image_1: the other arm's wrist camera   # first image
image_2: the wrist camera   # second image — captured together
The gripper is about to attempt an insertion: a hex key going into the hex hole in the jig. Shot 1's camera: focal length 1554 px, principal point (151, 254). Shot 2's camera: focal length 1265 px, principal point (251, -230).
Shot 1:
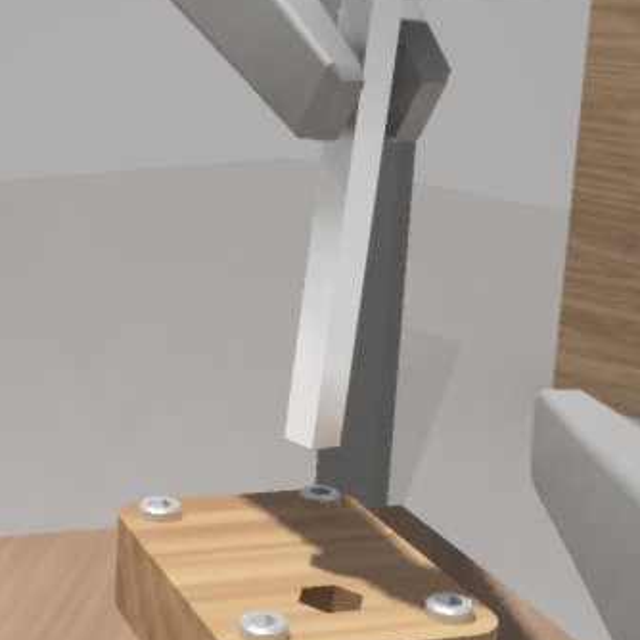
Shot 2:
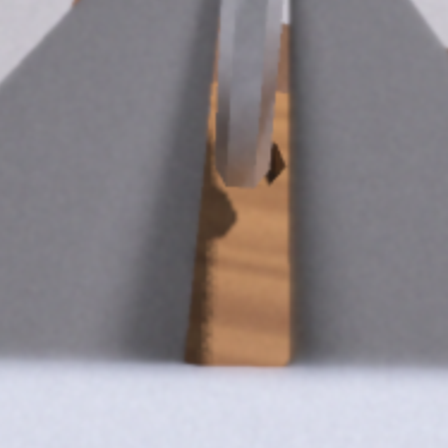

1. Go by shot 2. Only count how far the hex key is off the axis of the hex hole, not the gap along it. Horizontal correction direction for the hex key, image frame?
right

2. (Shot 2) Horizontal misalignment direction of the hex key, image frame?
left

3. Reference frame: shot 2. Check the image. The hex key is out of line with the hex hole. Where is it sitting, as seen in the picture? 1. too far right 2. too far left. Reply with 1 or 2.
2

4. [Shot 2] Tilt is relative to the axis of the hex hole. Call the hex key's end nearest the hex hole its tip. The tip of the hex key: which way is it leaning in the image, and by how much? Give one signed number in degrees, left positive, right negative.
2°

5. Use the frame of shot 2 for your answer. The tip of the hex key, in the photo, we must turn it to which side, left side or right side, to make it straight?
right

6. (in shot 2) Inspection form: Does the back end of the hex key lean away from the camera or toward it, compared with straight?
The back end leans 9° away from the camera.

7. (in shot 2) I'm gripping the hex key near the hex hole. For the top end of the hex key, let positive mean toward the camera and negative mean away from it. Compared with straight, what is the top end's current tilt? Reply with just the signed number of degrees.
-9

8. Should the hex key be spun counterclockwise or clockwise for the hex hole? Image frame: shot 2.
Clockwise

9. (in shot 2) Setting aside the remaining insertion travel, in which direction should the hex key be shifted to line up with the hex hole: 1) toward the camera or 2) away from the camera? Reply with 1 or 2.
2

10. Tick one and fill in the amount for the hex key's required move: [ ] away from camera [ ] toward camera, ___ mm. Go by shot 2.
Away from camera, 10.3 mm

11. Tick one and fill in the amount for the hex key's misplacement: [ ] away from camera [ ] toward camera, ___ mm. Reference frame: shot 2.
Toward camera, 10.3 mm
